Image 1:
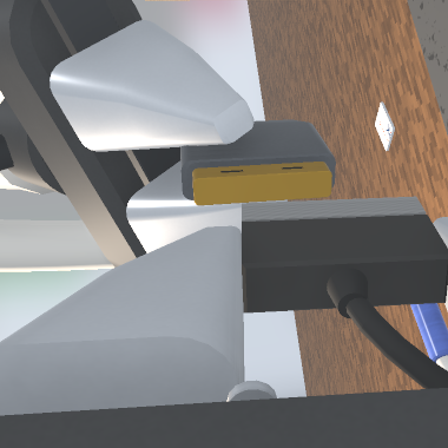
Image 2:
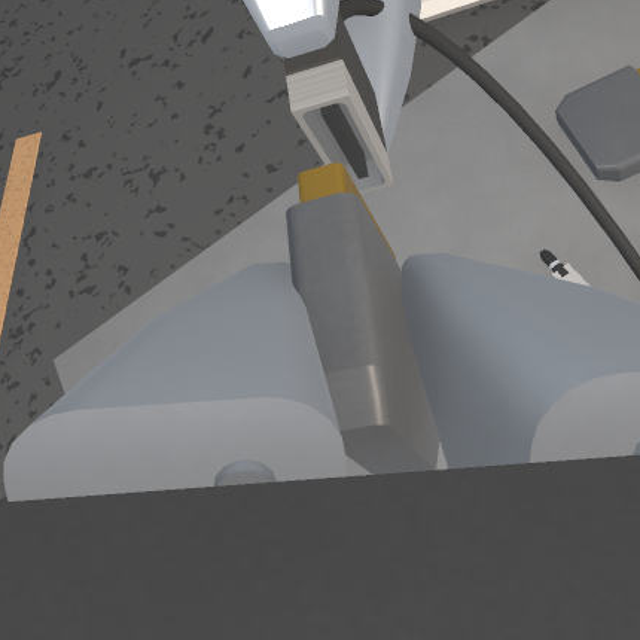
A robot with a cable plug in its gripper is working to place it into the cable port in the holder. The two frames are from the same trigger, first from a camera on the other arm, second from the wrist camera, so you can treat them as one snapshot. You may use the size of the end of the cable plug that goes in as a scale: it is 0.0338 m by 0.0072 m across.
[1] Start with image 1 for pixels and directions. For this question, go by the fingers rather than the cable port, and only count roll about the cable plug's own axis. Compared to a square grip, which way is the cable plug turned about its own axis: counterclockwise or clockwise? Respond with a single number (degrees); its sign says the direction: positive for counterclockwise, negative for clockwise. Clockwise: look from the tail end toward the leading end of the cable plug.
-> 22.2
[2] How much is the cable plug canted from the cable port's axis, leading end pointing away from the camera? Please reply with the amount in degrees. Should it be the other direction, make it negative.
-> 1.1
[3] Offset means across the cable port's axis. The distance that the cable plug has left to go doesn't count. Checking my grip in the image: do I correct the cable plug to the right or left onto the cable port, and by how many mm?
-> Right, 13.2 mm
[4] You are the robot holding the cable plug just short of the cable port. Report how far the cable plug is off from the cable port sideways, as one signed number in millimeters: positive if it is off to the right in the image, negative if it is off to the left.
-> -13.2 mm
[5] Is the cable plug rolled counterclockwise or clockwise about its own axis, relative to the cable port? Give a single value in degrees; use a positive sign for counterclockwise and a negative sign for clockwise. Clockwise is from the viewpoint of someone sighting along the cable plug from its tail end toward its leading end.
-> 1.2
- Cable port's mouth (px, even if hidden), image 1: x=329, y=221
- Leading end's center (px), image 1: x=264, y=188
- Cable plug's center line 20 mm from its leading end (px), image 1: x=253, y=157
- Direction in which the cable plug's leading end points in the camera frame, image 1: [0.19, 0.38, -0.90]
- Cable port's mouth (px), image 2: x=347, y=152
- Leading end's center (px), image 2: x=350, y=219
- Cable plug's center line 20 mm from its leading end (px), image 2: x=367, y=333
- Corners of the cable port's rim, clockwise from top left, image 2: x=300, y=113, x=343, y=101, x=386, y=183, x=350, y=193
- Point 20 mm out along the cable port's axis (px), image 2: x=364, y=248
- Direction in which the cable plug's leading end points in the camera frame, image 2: [-0.08, -0.84, 0.54]
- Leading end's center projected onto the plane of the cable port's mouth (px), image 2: x=333, y=117
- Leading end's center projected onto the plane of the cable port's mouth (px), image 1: x=267, y=228
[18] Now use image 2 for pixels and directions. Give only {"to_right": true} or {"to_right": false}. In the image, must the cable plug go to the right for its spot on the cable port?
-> {"to_right": true}
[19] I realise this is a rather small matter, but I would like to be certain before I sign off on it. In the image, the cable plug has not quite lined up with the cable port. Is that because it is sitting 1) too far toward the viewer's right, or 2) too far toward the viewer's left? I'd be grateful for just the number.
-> 2
